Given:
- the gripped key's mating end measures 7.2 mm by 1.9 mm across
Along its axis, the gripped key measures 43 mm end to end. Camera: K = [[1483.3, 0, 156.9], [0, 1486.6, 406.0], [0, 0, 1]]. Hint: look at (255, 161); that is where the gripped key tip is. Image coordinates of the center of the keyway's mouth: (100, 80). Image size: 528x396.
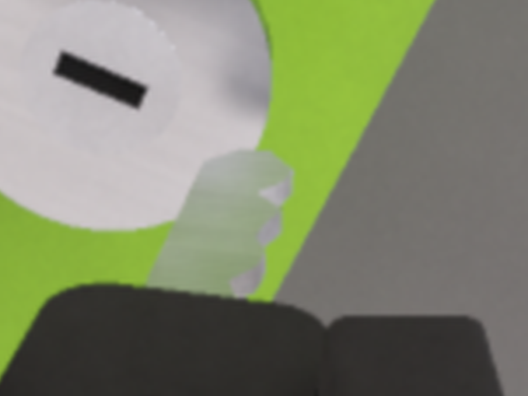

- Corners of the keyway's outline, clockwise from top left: (61, 49), (149, 86), (139, 110), (51, 73)
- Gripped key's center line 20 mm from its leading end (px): (207, 280)
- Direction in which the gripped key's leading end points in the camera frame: [0.22, -0.54, 0.82]
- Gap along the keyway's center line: 5.2 mm
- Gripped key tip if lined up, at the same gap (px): (91, 107)
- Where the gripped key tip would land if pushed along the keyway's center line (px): (259, 132)

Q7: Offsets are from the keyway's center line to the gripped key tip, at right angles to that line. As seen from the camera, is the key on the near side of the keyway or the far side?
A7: far

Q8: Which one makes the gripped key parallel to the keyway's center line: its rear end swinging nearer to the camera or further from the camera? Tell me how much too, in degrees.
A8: Further, 2 degrees

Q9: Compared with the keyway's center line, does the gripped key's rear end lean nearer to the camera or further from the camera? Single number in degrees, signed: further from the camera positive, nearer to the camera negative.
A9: -2

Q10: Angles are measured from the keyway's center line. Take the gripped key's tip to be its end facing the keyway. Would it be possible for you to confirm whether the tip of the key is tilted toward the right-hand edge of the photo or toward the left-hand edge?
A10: It is tilted toward the right-hand edge.

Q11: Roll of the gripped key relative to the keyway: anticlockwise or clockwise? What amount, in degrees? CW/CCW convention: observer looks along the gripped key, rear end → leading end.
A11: Anticlockwise, 22 degrees
